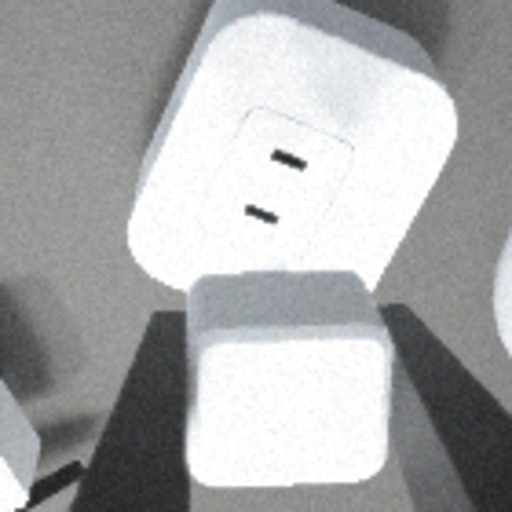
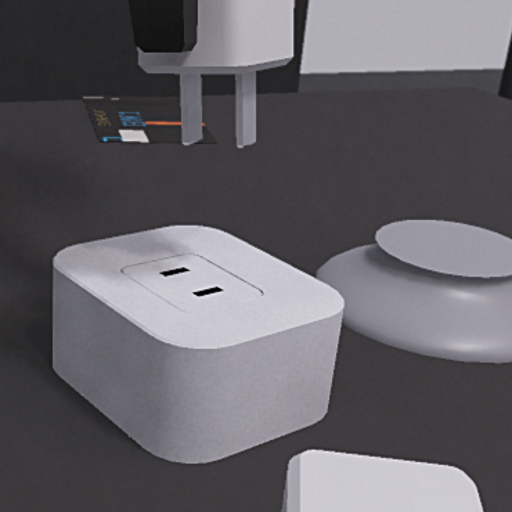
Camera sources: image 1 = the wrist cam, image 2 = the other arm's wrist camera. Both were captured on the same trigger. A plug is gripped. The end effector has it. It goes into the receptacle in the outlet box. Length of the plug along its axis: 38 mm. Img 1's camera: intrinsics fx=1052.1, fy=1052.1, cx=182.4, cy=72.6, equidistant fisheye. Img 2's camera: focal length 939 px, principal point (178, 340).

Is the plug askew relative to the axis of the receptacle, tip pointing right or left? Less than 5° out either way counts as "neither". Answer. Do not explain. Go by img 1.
neither
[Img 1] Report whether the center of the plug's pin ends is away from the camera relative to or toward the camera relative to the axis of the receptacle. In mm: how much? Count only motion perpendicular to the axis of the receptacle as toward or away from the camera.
away, 5 mm
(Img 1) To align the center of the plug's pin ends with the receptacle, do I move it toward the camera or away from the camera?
toward
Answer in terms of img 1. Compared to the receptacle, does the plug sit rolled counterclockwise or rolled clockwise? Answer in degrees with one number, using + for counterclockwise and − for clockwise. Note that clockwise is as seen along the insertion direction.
24
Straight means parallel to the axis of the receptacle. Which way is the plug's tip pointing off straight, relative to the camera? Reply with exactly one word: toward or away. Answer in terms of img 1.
away
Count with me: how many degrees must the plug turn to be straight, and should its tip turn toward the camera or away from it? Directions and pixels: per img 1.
8 degrees, toward the camera.
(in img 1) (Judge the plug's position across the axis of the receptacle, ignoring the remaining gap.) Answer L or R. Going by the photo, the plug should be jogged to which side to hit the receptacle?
R
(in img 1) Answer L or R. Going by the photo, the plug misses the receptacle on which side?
L
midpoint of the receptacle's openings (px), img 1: (275, 187)
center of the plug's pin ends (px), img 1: (268, 301)
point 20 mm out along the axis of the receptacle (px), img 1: (278, 236)
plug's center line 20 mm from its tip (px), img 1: (279, 354)
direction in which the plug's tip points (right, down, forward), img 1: [0.00, -0.19, 0.98]
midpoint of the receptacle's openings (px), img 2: (191, 281)
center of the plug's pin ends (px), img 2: (219, 144)
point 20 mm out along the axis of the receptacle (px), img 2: (197, 198)
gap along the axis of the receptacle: 34 mm
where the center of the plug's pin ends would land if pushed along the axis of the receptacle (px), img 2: (206, 290)
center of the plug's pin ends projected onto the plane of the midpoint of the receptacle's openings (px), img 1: (264, 211)
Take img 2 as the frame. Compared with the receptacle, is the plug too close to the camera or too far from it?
Too close
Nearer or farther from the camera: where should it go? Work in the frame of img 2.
farther
